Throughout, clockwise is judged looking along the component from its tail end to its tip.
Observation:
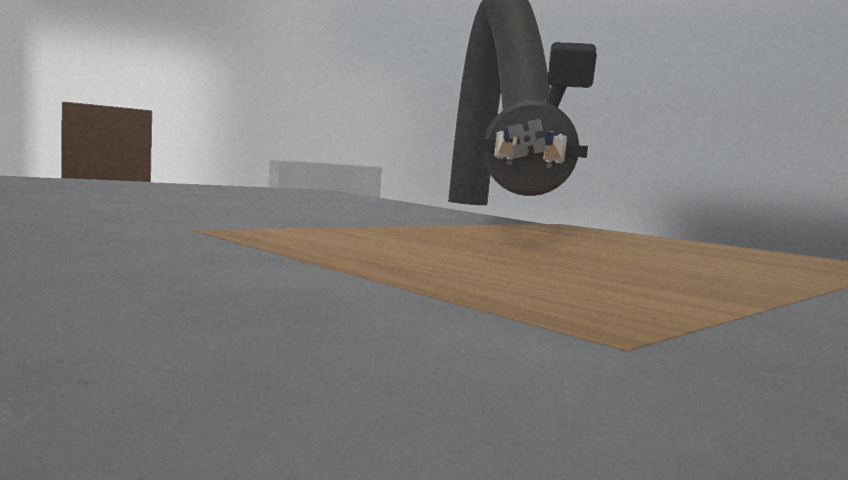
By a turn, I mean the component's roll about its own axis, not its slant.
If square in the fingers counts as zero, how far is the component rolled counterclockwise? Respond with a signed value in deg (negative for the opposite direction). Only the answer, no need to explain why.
-18
